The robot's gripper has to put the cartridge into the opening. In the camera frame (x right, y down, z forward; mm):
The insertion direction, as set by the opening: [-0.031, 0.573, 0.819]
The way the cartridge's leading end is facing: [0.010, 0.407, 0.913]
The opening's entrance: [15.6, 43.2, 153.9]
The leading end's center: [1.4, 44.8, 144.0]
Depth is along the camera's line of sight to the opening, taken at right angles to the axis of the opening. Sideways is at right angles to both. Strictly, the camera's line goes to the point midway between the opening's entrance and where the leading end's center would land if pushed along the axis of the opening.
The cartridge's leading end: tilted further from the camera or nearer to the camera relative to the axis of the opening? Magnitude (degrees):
further, 11.2°

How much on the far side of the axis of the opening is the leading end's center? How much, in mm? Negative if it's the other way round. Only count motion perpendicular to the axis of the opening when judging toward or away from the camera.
-10.5

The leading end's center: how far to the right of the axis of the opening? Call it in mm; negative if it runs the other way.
-12.2
